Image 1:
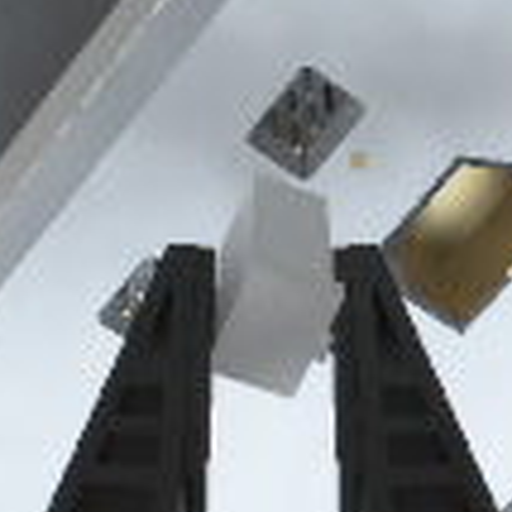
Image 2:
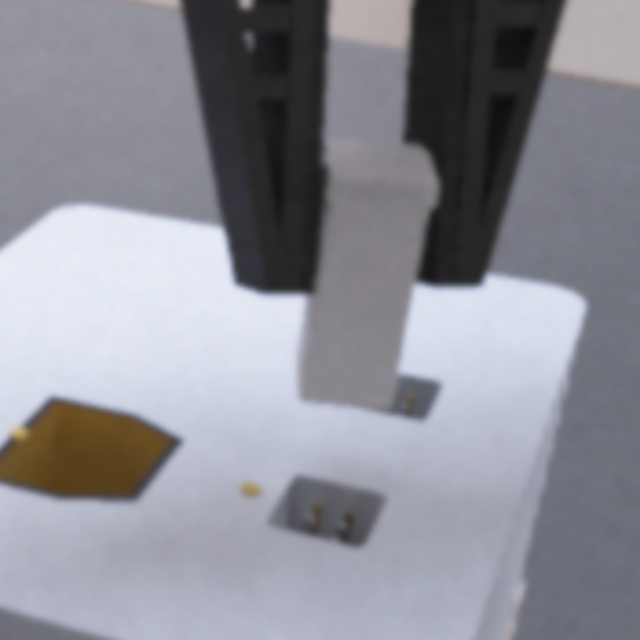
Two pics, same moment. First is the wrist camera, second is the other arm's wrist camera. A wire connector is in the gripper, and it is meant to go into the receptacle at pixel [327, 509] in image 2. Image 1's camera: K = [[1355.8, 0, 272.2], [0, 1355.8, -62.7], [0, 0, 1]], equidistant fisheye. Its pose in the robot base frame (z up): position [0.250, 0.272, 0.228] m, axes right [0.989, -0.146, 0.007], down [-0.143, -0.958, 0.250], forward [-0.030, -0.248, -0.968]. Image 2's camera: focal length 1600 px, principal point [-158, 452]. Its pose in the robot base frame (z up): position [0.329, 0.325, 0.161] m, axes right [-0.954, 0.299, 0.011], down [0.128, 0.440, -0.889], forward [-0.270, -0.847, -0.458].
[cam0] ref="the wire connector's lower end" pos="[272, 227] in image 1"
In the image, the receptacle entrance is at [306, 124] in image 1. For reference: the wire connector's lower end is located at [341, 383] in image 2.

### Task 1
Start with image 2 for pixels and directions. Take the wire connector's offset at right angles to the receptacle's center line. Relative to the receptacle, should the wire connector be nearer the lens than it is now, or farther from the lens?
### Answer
Nearer

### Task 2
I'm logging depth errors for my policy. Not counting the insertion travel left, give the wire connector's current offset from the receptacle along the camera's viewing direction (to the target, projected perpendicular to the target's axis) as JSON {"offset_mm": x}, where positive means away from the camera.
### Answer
{"offset_mm": 9.0}

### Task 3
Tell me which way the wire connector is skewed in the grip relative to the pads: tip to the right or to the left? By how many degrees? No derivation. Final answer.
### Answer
0 degrees

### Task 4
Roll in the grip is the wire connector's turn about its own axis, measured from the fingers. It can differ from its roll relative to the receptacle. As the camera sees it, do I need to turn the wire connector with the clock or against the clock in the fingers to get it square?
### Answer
against

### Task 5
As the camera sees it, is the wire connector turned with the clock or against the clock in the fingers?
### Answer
with

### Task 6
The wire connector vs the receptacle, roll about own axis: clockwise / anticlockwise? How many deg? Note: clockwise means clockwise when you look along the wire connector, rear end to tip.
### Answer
15 degrees anticlockwise

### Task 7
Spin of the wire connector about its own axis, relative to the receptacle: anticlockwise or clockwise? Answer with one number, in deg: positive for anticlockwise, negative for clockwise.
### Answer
15

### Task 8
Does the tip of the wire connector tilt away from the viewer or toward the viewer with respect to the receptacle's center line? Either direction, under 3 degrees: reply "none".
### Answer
none

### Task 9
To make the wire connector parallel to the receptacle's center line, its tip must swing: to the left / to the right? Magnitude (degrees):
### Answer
0 degrees
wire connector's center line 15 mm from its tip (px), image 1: [273, 297]
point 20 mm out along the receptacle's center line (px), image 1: [312, 203]
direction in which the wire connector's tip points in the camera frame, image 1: [0.00, -0.26, 0.97]
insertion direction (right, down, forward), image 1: [-0.01, -0.25, 0.97]
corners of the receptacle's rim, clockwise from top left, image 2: [295, 473], [389, 495], [362, 549], [263, 524]
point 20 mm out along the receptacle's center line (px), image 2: [361, 308]
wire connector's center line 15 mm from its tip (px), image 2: [367, 232]
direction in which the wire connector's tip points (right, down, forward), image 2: [-0.01, 0.89, 0.45]
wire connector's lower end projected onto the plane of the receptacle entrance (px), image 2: [328, 466]
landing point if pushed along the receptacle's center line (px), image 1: [272, 192]
